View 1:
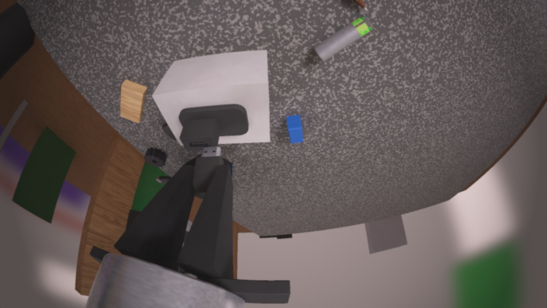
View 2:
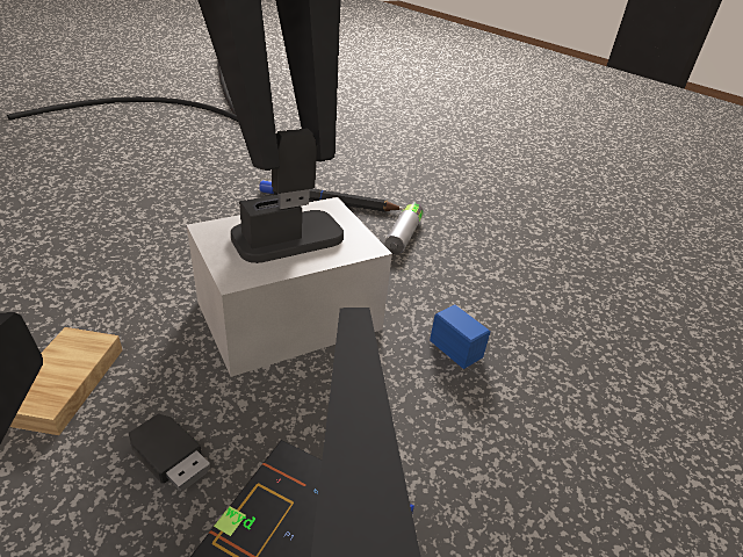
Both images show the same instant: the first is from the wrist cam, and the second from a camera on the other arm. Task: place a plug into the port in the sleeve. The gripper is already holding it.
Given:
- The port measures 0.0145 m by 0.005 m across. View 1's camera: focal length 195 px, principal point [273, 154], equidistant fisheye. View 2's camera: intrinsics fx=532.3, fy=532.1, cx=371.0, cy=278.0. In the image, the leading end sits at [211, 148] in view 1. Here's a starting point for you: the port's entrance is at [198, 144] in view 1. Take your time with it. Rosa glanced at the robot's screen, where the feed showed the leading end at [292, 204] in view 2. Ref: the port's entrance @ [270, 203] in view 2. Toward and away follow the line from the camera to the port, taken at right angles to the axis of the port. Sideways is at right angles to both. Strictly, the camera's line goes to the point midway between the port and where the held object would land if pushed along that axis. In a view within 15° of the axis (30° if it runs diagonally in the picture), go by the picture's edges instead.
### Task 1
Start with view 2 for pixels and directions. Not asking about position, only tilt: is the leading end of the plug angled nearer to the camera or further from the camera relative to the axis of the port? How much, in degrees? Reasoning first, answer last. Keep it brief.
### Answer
If it were straight, the plug would be seen about 61° from end-on
It's seen about 60° from end-on
Its tail end leans 61 - 60 = 1° nearer to the camera, so its leading end points further from the camera
=> 1° further

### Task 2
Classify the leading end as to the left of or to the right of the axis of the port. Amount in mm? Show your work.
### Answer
Leading end at [292, 204], port at [270, 203]
Gap along the axis ≈ 0.4 mm
Pushed straight in, it lands at [292, 205]
Its miss has a component of 22.1 px to the right
Scale that way ≈ 2.2 px/mm
Offset = 22.1 / 2.2 = 10.0 mm
=> 10.0 mm right

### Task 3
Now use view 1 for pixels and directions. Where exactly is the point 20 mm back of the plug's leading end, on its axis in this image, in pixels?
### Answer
[208, 173]

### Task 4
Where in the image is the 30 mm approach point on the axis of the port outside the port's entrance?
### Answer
[190, 182]

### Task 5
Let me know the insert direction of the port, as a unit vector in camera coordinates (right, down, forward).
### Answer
[-0.03, -0.83, 0.56]

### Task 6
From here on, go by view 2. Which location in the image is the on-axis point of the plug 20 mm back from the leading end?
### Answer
[294, 165]

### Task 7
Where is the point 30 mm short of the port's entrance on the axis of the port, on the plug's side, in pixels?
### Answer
[268, 141]

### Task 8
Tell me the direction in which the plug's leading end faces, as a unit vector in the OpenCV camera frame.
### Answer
[-0.12, 0.79, 0.60]

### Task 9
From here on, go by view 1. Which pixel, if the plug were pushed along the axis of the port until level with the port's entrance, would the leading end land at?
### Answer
[211, 148]
